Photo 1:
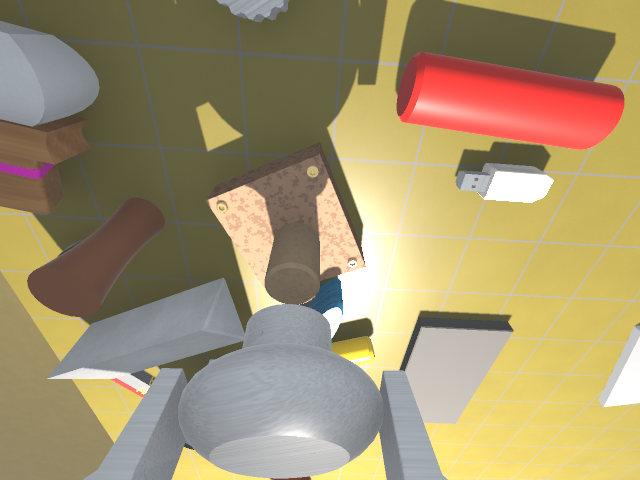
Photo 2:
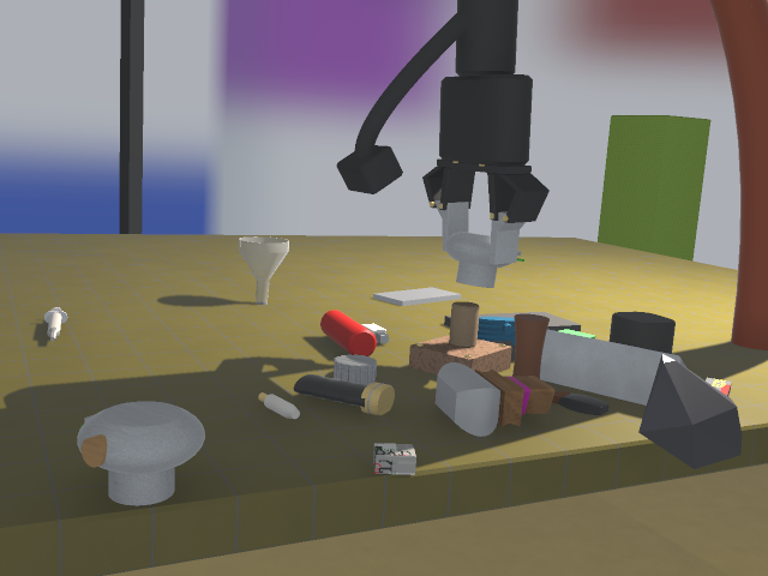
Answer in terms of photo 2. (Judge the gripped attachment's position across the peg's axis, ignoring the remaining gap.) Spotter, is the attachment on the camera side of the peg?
No

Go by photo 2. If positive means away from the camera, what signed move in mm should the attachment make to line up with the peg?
-3.9 mm

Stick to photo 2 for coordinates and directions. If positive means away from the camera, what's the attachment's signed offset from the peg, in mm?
+3.9 mm

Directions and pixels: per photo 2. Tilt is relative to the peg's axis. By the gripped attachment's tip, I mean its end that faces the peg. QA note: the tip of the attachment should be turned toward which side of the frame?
Right

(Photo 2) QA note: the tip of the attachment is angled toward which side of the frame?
Left

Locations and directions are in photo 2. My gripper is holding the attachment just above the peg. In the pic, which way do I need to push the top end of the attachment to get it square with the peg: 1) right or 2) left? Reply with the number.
2

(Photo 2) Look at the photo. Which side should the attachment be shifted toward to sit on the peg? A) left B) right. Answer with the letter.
A

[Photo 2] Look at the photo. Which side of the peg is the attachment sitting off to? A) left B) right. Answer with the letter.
B

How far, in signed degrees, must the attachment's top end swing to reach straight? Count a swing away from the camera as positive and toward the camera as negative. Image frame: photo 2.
-5°
